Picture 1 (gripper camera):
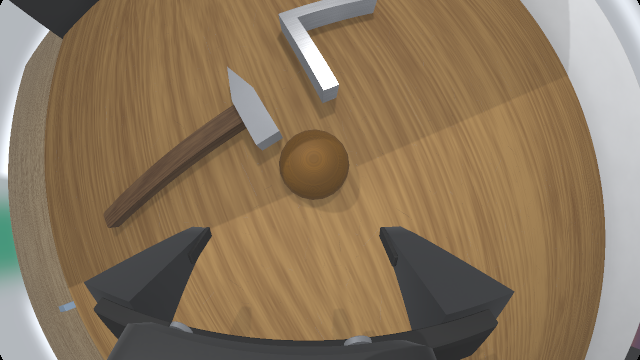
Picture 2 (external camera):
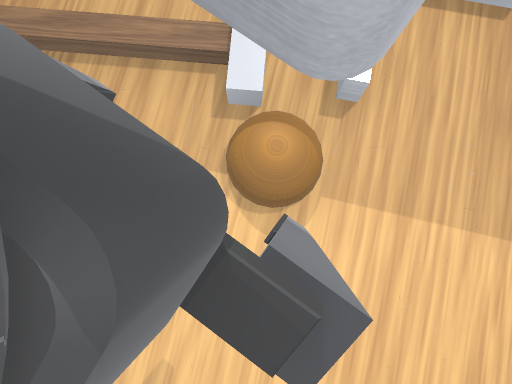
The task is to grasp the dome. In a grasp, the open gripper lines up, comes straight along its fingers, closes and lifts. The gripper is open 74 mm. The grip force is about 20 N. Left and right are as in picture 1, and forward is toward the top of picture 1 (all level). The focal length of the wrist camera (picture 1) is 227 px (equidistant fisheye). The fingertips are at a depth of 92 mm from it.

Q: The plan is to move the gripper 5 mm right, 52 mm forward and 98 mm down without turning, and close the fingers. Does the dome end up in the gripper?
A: No.
